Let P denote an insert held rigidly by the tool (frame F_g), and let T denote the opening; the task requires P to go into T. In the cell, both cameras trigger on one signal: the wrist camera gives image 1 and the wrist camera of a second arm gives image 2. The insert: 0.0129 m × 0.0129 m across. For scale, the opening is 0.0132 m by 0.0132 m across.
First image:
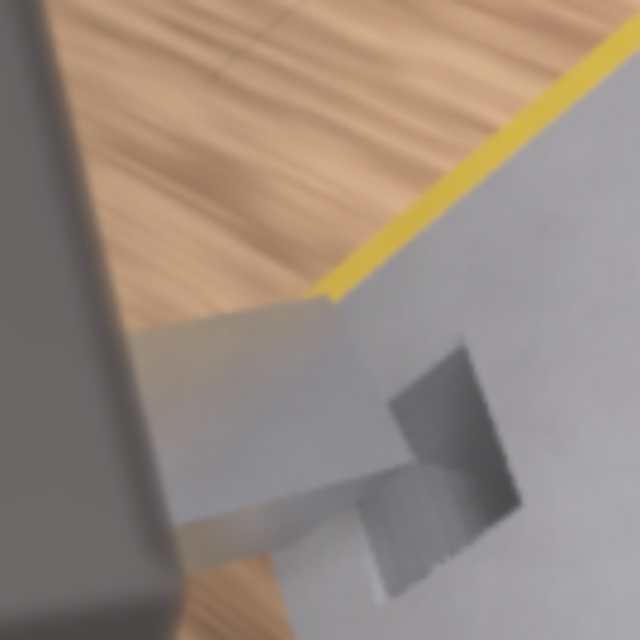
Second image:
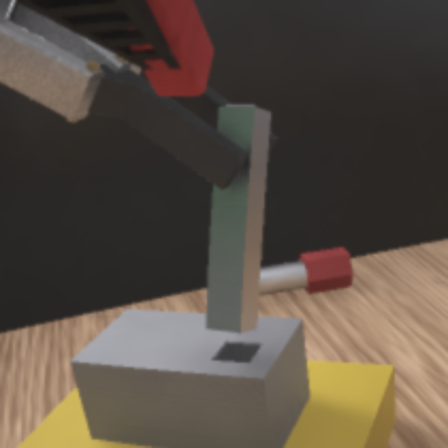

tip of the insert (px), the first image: (309, 422)
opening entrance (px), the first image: (419, 471)
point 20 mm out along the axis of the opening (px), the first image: (209, 424)
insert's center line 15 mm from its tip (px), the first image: (167, 455)
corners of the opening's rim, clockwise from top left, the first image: (329, 441), (457, 342), (515, 503), (381, 598)
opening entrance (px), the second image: (237, 351)
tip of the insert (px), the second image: (231, 329)
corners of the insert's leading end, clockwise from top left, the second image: (205, 329), (223, 324), (257, 328), (240, 333)
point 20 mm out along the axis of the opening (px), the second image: (230, 298)
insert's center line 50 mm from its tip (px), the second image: (240, 178)
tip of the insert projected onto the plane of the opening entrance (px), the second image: (235, 354)
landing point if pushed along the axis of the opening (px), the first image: (408, 444)
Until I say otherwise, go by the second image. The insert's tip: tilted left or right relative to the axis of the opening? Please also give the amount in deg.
left, 11°
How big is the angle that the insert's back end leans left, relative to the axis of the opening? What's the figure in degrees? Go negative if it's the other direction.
-11
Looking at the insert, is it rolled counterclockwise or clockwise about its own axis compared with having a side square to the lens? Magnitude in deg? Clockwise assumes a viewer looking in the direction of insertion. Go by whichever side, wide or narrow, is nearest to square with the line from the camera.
clockwise, 26°
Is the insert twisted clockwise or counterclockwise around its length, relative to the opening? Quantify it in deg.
clockwise, 4°
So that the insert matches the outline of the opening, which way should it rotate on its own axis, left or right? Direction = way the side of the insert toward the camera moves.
right
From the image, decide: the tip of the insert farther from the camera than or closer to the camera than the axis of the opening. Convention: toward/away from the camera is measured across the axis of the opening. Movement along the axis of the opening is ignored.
closer
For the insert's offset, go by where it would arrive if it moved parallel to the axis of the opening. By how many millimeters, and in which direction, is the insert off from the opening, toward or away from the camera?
2.1 mm toward the camera
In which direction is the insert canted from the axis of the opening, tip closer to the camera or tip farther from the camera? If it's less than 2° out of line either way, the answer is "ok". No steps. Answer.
closer
